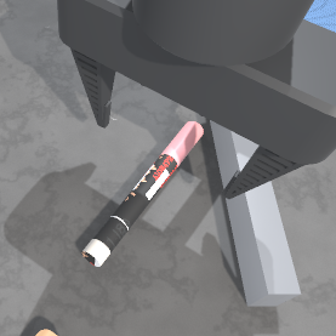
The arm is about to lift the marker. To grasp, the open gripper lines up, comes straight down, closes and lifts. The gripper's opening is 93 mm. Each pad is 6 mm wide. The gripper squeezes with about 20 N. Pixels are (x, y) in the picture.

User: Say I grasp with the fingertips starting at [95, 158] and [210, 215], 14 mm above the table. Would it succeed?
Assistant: No.
